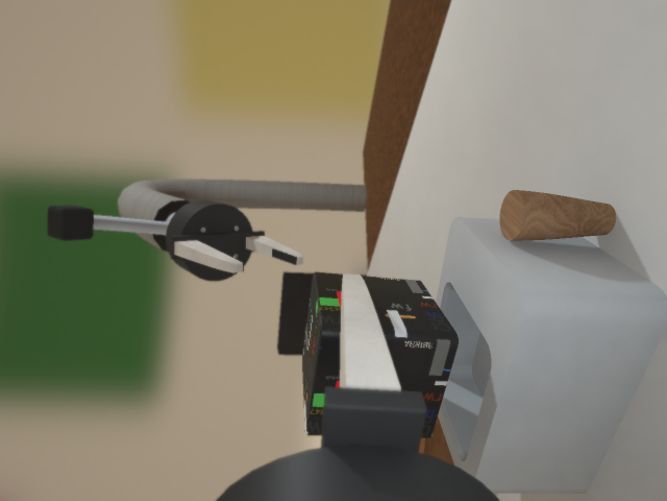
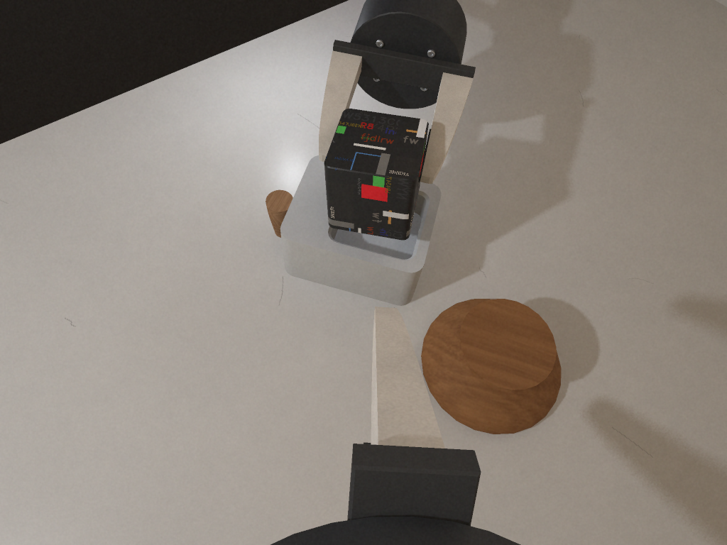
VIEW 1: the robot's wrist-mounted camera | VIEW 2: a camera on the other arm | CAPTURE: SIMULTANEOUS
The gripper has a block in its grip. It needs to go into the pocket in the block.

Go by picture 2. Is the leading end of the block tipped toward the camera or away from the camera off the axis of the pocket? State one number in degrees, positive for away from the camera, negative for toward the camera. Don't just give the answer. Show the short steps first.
If it were straight, the block would be seen about 38° from end-on
It's seen about 42° from end-on
Its rear end leans 42 - 38 = 4° away from the camera, so its leading end points toward the camera
=> -4
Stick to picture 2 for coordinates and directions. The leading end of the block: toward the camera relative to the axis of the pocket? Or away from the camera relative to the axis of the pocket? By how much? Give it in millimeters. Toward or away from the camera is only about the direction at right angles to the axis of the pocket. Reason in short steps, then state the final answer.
Picture 2: leading end at [375, 204], pocket at [380, 215]
Picture 1: leading end at [424, 353], pocket at [454, 365]
Let g be the gap along the axis, d the offset away from picture 2's camera, and s the offset to the right in picture 2
s ≈ -4.5 mm
In picture 2 it looks 6.6 mm out along the axis: 0.6 g + 0.8 d + 0.01 s = 6.6
In picture 1 it looks 12.5 mm out along the axis: 0.94 g - 0.28 d + 0.18 s = 12.5
Solving: g = 13.6 mm, d = -1.9 mm
=> 1.9 mm toward
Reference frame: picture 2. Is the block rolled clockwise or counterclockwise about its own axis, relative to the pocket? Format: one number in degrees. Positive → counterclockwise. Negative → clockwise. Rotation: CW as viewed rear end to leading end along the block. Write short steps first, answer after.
Across its leading end, its midline runs from [337, 198] to [413, 210]
Matched to the pocket, that would run from [338, 196] to [413, 212]
So it's rolled about 3° counterclockwise
=> 3
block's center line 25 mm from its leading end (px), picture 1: [371, 350]
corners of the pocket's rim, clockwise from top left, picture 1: [446, 281], [491, 356], [462, 463], [429, 371]
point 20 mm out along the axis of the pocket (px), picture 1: [410, 364]
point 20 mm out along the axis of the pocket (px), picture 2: [383, 197]
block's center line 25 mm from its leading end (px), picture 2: [376, 176]
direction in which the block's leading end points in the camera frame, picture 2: [-0.01, 0.56, 0.83]
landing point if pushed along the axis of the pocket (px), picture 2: [373, 216]
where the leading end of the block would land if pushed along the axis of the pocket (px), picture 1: [454, 354]
